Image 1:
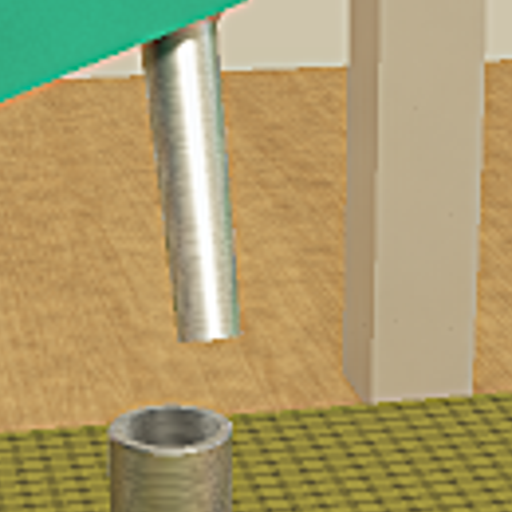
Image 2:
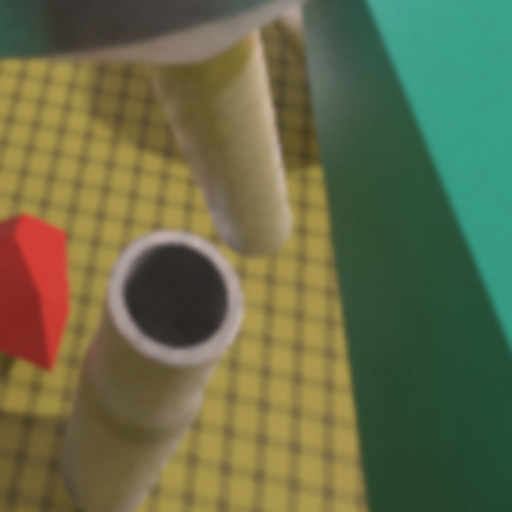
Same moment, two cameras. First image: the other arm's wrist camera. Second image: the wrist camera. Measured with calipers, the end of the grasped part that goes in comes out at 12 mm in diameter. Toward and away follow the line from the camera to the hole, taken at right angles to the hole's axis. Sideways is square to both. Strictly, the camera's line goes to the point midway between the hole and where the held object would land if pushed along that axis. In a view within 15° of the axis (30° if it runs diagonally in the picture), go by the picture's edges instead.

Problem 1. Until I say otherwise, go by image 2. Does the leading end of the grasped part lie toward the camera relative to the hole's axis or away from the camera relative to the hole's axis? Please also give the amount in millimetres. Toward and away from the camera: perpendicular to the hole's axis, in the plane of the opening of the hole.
away, 7 mm
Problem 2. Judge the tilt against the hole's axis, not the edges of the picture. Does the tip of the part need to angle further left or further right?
Further left
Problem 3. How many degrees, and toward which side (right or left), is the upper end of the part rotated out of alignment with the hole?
18° to the left
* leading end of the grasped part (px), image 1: [209, 338]
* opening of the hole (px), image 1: [170, 427]
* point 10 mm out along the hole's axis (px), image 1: [169, 367]
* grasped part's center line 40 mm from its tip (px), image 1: [182, 74]
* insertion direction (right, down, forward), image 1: [0.01, 0.94, 0.34]
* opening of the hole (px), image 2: [175, 293]
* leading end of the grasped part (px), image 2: [253, 223]
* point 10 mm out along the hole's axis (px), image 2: [186, 267]
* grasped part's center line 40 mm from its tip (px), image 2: [202, 52]
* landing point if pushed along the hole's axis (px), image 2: [229, 271]
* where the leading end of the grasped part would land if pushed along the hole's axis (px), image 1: [210, 443]
